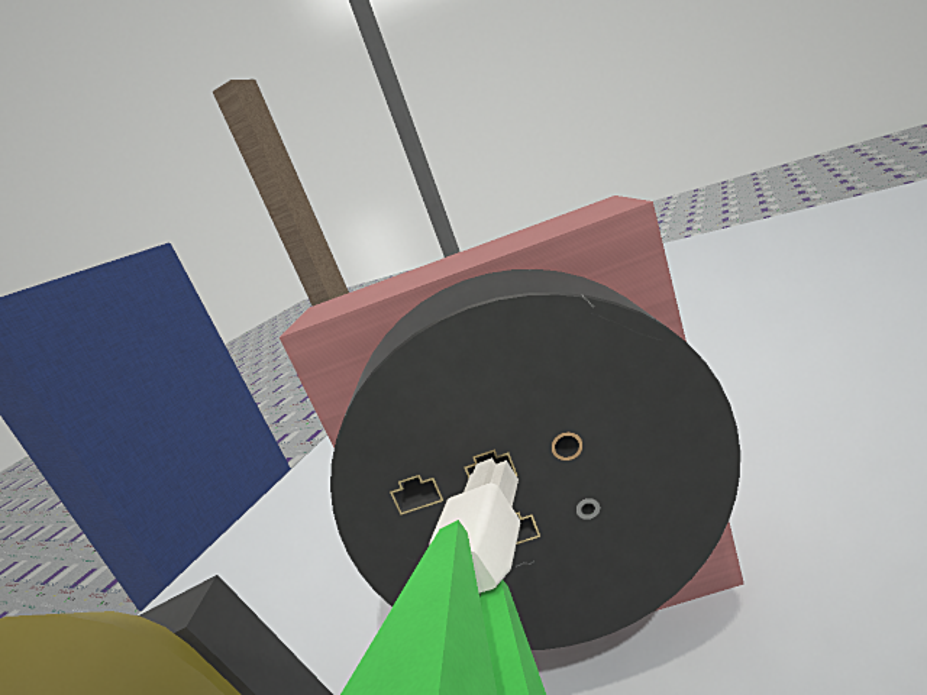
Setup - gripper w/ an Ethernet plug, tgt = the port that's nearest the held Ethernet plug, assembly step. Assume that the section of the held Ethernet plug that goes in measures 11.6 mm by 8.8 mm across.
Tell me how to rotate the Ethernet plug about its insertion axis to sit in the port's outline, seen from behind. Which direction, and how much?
Clockwise, 11.5 degrees

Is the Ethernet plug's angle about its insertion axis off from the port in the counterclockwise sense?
Yes.

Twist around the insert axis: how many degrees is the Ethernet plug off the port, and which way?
11.5°, counterclockwise

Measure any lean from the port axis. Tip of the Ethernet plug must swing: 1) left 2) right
1

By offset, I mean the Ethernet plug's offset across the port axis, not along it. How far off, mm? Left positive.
-1 mm

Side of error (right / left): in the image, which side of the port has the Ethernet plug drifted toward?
Right

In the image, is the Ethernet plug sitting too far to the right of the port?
Yes
